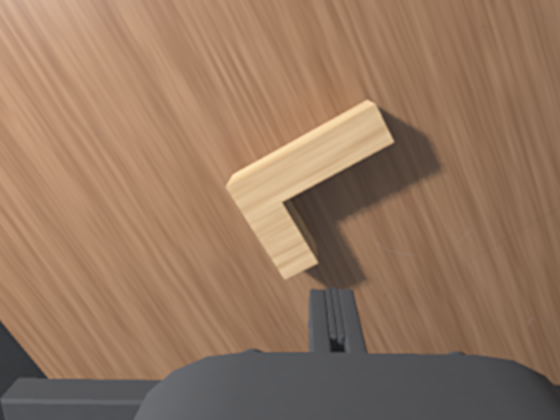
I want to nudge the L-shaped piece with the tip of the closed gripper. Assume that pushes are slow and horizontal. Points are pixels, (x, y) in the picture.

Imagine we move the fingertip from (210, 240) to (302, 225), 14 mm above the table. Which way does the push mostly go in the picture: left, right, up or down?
right

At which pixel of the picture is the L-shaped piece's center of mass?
(300, 183)

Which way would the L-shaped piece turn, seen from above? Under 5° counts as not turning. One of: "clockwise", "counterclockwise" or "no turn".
counterclockwise
